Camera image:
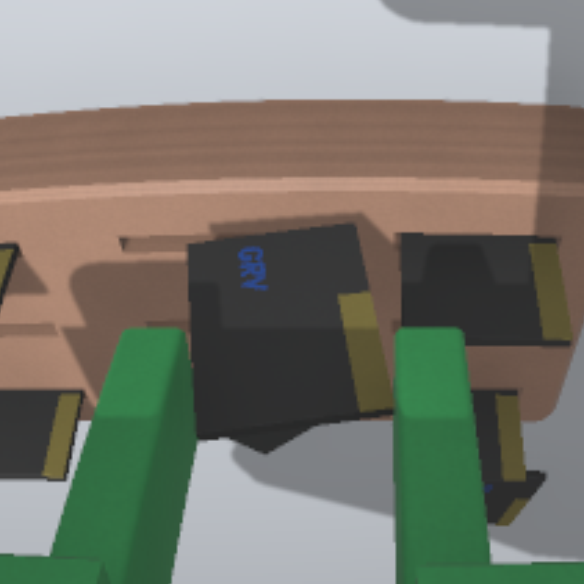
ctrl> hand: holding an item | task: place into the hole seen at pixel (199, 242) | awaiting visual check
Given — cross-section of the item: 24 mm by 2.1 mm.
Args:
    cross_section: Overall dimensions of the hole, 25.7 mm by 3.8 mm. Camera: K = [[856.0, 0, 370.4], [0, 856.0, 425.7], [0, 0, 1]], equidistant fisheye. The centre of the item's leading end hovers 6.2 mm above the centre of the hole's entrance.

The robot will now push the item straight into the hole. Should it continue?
No. Swing the item's back end 9° to the left and 3° away from the viewer, pivoting on its leading end. Shift the item 10.4 mm to the left and 9.9 mm away from the viewer. Then slide it straight in.

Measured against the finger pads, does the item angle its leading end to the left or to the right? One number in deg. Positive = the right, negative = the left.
-9
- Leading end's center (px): (271, 236)
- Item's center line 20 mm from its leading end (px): (285, 346)
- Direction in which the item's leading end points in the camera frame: [-0.16, -0.83, 0.53]
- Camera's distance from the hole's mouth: 13.4 cm
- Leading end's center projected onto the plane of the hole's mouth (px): (274, 206)
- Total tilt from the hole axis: 9°
